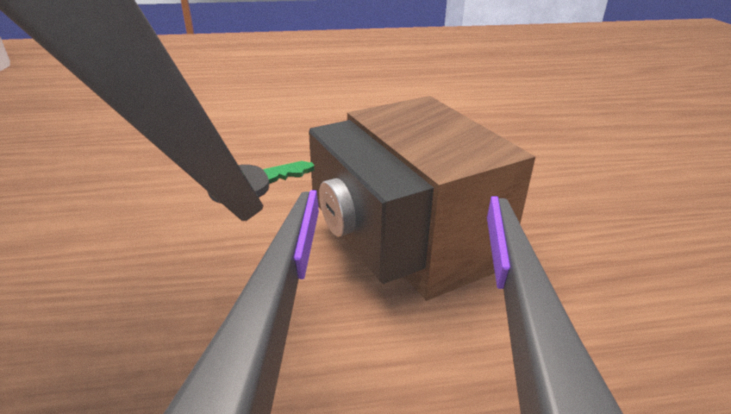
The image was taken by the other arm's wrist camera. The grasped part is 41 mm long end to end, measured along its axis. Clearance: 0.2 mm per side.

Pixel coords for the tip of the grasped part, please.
(313, 166)
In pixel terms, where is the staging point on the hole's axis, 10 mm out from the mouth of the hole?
(308, 215)
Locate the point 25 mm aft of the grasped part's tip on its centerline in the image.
(249, 180)
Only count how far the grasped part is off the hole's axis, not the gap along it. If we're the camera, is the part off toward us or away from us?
toward us
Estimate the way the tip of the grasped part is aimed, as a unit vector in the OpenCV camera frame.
[0.89, -0.24, 0.38]
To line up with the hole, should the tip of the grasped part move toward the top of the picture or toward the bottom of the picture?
down
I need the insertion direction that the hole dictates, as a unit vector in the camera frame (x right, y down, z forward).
[0.88, -0.26, 0.40]
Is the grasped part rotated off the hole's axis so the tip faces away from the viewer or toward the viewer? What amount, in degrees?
toward, 1°
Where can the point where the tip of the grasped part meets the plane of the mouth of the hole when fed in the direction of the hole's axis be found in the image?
(330, 162)
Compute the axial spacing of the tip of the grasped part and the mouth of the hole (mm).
7 mm
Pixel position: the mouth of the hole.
(330, 209)
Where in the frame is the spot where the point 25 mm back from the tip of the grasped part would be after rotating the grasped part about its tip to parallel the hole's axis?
(250, 181)
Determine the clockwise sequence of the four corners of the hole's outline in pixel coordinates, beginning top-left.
(325, 201), (335, 212), (335, 217), (325, 206)
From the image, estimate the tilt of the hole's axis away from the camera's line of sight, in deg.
70°
